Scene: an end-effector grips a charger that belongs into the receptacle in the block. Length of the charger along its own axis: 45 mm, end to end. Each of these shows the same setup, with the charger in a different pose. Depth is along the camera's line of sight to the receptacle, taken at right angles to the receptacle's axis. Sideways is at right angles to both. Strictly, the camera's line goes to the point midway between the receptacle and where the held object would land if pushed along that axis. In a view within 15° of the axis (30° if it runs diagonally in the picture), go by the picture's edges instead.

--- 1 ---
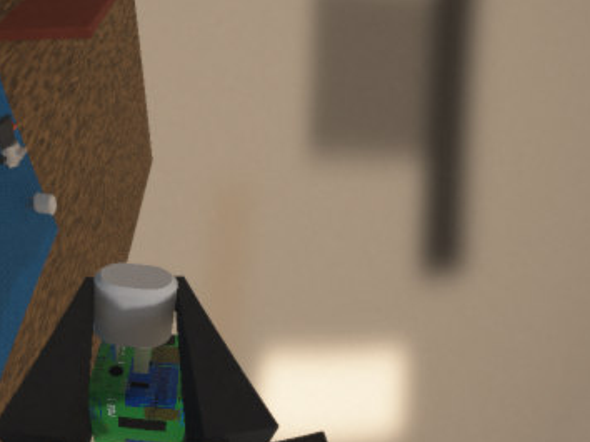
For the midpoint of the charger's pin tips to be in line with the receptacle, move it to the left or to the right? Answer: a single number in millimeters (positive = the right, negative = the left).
-0.3

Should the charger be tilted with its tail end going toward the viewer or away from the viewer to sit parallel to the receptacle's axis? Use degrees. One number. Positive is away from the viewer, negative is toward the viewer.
-6.8

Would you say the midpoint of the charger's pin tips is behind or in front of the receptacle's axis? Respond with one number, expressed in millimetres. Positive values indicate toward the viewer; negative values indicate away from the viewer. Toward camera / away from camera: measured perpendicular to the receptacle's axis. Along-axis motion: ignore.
-2.5

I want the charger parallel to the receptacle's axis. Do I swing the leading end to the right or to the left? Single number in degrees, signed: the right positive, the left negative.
3.0

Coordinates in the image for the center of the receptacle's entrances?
(129, 372)

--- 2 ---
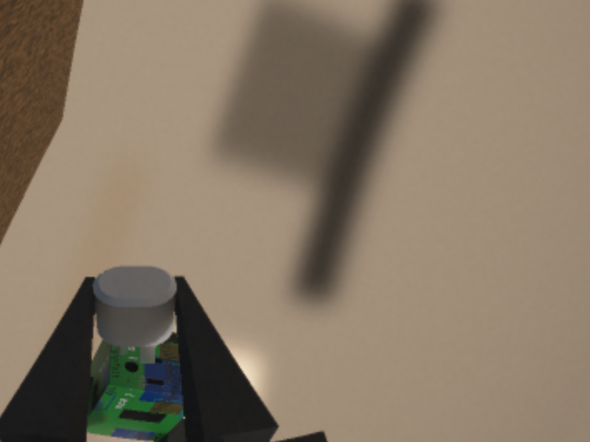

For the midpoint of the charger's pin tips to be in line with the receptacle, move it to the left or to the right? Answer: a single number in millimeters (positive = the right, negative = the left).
7.5

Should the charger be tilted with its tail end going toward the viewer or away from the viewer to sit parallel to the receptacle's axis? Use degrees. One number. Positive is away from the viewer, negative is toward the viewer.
8.8

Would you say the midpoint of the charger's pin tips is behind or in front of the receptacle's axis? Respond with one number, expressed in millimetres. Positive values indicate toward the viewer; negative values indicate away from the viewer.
-1.4

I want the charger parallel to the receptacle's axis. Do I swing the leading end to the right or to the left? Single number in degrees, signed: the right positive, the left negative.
-16.8

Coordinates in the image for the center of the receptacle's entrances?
(144, 368)

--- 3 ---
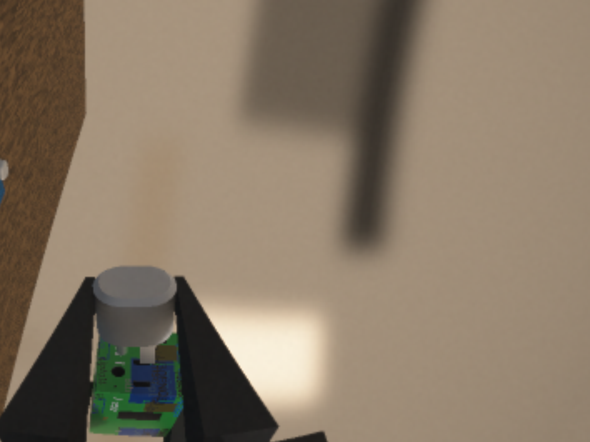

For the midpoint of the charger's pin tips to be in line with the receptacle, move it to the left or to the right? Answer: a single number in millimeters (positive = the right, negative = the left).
0.4

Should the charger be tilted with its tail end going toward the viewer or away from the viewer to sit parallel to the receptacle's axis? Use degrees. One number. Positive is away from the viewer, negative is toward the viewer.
-0.5

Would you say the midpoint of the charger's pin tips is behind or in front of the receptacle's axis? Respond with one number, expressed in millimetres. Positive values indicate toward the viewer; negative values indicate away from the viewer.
-1.7

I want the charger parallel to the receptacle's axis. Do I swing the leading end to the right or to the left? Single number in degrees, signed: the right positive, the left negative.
-8.3

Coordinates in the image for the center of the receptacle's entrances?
(130, 372)

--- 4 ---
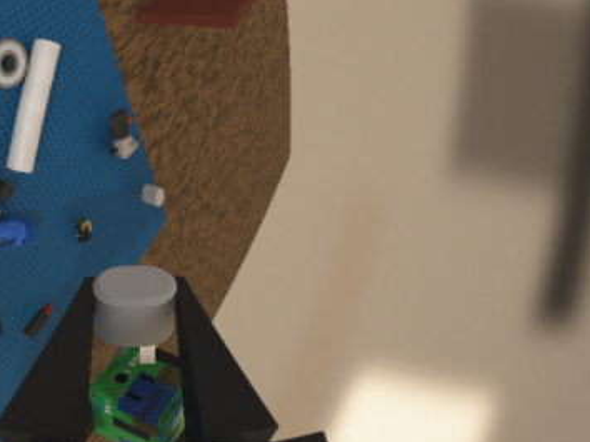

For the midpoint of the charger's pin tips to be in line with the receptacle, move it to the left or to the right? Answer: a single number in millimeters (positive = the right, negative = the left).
-1.3

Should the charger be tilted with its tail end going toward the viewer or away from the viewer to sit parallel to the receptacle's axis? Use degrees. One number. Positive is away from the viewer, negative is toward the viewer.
1.7

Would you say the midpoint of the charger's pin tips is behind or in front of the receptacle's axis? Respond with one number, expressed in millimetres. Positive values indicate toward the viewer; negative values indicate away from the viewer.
-2.4

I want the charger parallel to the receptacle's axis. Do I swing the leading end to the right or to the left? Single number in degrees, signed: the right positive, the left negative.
-1.0

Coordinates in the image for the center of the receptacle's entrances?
(131, 383)

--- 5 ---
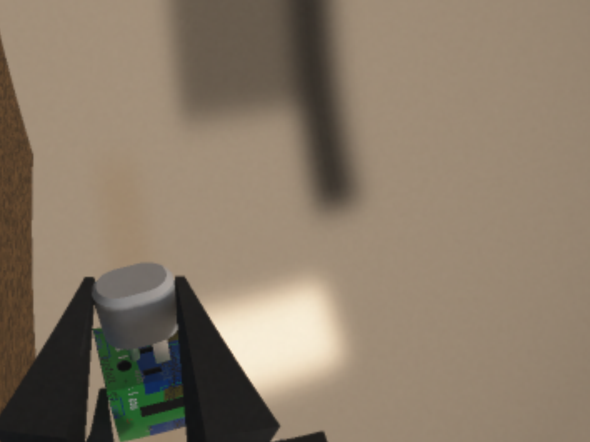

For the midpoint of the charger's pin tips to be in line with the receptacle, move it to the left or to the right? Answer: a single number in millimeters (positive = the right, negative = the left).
-5.1

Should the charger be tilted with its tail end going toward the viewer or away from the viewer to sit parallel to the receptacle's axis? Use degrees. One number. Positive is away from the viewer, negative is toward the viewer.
-2.3

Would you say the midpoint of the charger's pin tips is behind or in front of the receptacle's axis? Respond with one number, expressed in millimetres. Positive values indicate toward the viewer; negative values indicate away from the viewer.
-1.8

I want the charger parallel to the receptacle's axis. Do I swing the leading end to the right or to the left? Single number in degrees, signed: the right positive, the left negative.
-4.7

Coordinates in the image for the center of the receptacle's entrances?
(137, 363)

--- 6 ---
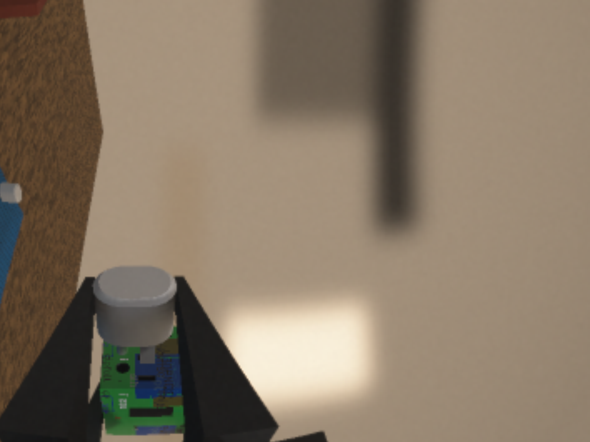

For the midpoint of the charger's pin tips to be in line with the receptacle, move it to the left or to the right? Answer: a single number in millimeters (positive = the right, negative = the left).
0.0

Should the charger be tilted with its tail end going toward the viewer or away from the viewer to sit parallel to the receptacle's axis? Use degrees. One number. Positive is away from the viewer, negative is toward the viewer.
0.0

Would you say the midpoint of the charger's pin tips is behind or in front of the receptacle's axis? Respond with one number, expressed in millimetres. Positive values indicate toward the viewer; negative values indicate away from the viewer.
0.0

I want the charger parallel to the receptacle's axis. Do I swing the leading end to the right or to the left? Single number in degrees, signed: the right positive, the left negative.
0.0

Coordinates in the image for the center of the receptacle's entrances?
(135, 367)

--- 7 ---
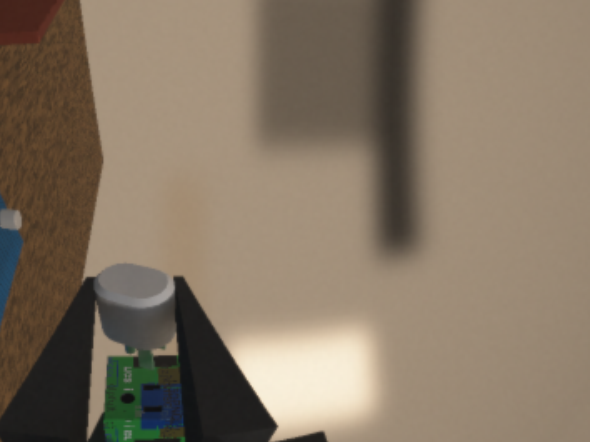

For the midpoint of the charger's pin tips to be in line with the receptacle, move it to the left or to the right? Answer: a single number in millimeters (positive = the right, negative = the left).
-0.6

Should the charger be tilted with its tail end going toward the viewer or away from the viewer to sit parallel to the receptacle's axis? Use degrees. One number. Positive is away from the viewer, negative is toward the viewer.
1.2

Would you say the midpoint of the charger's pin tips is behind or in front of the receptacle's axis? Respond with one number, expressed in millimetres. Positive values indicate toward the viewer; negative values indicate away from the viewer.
-12.2

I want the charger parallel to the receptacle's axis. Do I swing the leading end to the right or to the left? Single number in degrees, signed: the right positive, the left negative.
-5.0

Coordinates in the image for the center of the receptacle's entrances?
(140, 398)

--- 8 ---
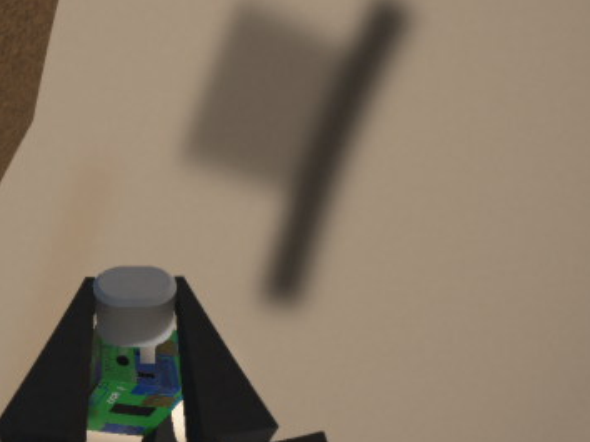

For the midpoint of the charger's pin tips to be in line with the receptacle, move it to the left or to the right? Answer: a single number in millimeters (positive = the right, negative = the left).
2.5

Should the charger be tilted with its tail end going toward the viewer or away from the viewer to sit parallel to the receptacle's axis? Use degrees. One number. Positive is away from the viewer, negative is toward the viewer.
11.7

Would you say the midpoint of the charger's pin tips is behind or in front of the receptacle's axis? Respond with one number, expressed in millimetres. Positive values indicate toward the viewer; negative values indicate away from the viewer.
1.3

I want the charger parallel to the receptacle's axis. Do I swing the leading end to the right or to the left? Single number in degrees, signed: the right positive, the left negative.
-18.3

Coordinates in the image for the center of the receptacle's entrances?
(134, 362)
